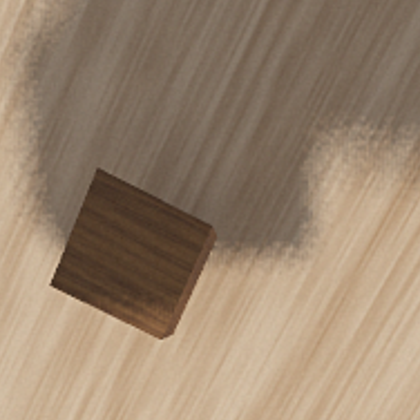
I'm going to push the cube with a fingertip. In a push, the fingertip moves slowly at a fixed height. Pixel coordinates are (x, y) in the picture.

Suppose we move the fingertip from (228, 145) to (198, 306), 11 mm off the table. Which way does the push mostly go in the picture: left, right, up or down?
down

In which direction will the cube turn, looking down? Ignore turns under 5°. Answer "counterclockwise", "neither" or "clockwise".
clockwise
